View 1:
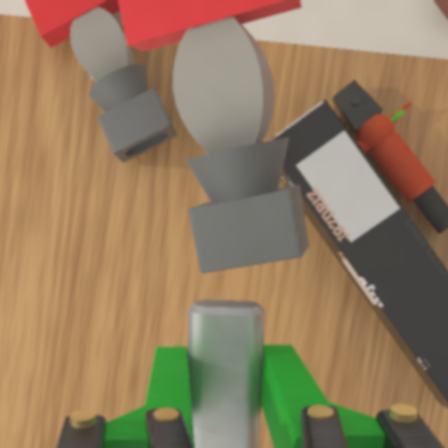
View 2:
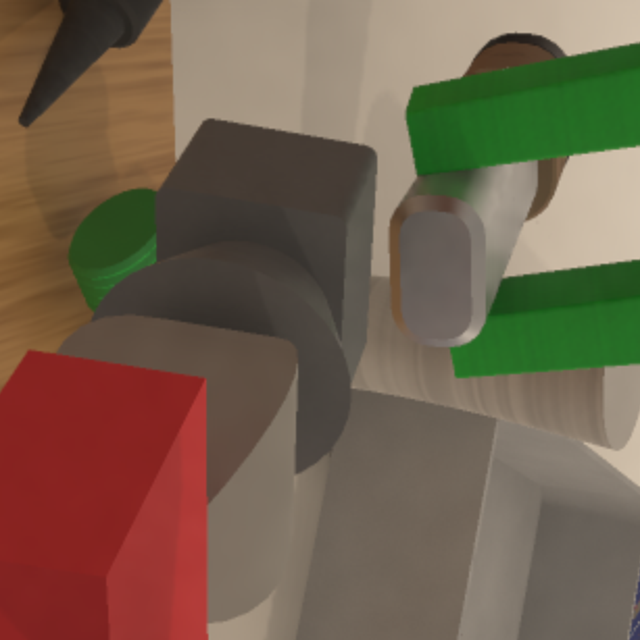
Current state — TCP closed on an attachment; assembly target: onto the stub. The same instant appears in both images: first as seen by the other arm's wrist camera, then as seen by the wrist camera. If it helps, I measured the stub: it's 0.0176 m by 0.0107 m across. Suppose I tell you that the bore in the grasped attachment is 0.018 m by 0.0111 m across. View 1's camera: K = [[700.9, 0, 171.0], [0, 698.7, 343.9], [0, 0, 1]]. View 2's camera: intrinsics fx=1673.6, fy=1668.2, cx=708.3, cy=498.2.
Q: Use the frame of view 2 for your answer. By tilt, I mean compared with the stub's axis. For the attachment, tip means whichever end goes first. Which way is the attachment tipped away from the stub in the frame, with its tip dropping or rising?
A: rising
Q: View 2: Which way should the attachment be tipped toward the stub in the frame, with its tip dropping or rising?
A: dropping
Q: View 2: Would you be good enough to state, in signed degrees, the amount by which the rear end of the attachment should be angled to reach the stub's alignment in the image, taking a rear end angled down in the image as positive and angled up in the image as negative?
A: -12°
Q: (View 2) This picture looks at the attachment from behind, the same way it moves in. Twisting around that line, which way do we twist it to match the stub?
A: Counterclockwise.
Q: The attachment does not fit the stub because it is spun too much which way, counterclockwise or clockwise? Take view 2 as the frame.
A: clockwise
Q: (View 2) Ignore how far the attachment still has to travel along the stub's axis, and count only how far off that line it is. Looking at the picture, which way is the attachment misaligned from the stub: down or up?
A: Up
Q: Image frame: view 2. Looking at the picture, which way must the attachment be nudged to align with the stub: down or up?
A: Down
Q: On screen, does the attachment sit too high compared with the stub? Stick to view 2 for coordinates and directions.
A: Yes
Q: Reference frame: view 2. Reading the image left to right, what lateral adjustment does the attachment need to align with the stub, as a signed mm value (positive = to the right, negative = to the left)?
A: +14 mm
